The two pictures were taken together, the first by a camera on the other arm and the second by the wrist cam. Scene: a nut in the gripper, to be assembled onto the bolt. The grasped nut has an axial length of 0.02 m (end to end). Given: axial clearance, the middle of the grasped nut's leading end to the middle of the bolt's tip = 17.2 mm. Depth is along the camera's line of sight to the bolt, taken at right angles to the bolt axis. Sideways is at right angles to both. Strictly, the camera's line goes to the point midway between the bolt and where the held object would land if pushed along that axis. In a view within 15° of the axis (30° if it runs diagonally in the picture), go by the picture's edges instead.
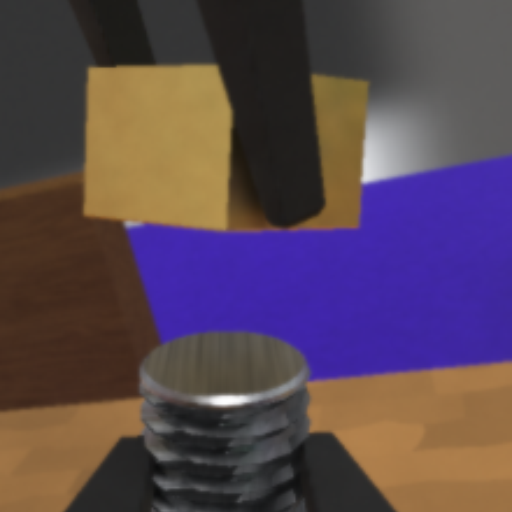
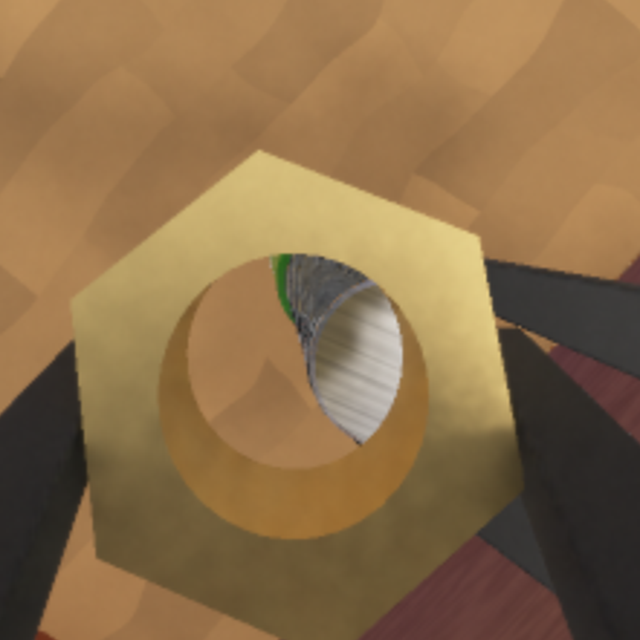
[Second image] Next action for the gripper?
Tilt the nut's back end 7 deg away from the camera, pivoting on its leading end. Move the nut 11 mm right and 12 mm away from the camera. Then guide it straight on.
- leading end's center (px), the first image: [220, 214]
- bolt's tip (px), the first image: [223, 360]
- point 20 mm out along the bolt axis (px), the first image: [220, 217]
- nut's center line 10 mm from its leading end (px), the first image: [223, 150]
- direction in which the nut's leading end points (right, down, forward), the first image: [-0.05, 1.00, 0.08]
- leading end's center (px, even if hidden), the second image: [294, 353]
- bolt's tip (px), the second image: [395, 363]
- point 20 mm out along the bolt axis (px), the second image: [427, 415]
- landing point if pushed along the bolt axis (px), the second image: [286, 318]
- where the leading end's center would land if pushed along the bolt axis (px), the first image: [222, 319]
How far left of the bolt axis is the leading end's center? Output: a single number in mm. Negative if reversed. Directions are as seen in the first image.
0
